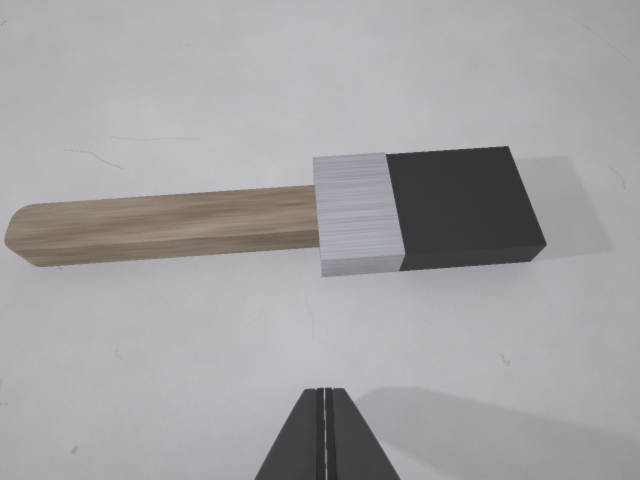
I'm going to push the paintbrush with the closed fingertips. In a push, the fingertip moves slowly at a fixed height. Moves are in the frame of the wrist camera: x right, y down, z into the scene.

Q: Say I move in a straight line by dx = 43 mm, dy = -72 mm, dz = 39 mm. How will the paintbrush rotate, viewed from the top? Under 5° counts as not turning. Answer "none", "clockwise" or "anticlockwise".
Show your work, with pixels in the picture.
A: The push goes from (324, 400) to (439, 164).
In the picture, it goes mostly up.
The center of mass is at (316, 215).
The push's line passes right of the center of mass.
Pushing up, right of the center of mass, turns it counterclockwise.
Answer: anticlockwise

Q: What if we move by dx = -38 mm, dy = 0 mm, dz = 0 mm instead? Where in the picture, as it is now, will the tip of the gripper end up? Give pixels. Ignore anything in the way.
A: (187, 400)

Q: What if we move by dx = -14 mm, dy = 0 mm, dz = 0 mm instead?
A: (274, 398)
